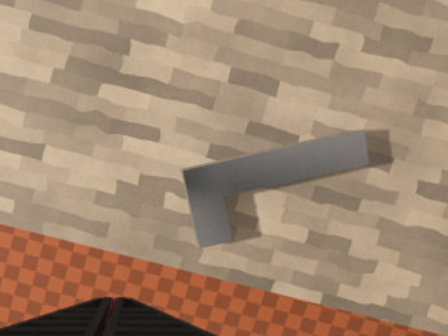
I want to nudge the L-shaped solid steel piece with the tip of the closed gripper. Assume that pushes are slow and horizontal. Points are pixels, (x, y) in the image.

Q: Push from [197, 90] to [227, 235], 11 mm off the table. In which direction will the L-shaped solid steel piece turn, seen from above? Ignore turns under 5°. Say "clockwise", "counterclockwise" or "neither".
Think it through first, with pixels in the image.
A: In the image, it goes mostly down.
The center of mass is at [258, 177].
The push's line passes left of the center of mass.
Pushing down, left of the center of mass, turns it counterclockwise.
Answer: counterclockwise
